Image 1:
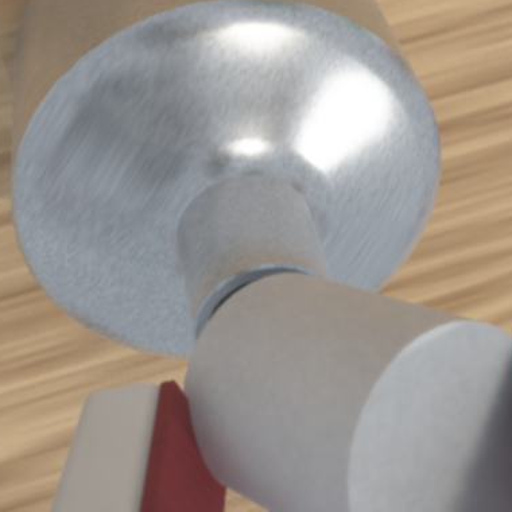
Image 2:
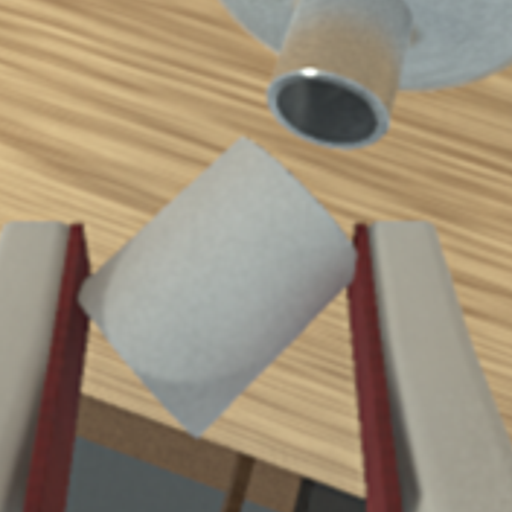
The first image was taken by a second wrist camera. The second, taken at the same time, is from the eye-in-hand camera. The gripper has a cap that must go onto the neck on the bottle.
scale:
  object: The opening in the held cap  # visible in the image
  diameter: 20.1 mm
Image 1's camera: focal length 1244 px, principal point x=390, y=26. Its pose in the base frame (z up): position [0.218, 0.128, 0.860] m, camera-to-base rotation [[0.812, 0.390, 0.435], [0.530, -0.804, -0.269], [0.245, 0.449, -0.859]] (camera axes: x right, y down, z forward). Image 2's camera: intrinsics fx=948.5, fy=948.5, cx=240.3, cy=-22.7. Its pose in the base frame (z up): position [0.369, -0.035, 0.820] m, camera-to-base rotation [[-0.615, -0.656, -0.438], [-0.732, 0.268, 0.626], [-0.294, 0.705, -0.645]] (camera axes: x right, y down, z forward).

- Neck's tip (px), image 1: x=267, y=326
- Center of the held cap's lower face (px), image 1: x=278, y=382
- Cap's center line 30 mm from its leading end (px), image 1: x=451, y=452
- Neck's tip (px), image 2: x=326, y=113
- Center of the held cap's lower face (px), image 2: x=300, y=202
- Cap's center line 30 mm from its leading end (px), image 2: x=138, y=359
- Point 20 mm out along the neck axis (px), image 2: x=290, y=232
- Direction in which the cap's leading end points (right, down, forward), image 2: [0.73, -0.63, 0.26]
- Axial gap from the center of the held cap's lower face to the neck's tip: 13.4 mm
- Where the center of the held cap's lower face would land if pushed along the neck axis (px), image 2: x=323, y=125
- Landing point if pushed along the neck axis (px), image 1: x=260, y=306
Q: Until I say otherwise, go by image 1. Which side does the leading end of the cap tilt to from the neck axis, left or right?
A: Left
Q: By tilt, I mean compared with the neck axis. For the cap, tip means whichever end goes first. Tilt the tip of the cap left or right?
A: Right
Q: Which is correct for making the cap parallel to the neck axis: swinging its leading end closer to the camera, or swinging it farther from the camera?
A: Closer
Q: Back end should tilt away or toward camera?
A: away
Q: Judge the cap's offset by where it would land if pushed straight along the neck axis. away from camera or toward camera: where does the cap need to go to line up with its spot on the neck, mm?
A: away from camera, 3.4 mm
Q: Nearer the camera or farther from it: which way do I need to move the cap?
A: Farther from it.
